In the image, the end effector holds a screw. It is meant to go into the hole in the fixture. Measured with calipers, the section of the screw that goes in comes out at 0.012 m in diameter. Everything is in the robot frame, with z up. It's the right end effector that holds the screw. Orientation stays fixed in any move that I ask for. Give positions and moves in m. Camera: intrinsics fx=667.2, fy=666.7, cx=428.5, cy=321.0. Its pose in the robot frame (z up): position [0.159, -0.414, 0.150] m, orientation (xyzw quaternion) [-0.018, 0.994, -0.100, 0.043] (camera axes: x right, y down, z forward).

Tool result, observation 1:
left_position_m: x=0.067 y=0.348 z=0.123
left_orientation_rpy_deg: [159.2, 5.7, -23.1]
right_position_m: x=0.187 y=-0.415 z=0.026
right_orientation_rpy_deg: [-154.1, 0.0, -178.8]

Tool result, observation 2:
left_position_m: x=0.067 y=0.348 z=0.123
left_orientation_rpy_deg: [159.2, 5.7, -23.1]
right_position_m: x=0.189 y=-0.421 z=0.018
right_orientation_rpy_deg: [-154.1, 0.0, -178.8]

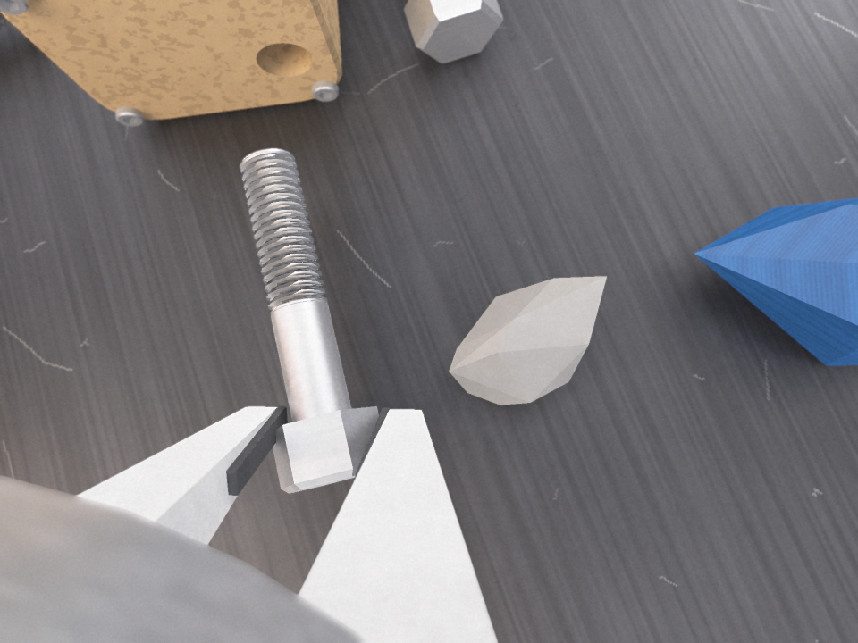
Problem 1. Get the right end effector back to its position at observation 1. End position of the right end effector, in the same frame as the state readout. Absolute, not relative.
x=0.187 y=-0.415 z=0.026
